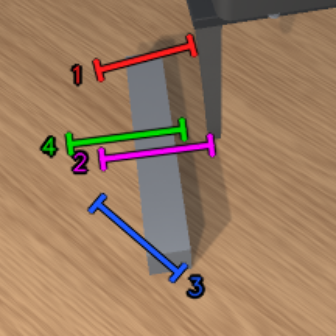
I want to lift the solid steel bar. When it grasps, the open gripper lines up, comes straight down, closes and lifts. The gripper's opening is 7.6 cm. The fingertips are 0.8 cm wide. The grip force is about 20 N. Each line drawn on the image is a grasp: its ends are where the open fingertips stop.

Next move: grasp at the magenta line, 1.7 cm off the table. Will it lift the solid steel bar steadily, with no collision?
Yes.
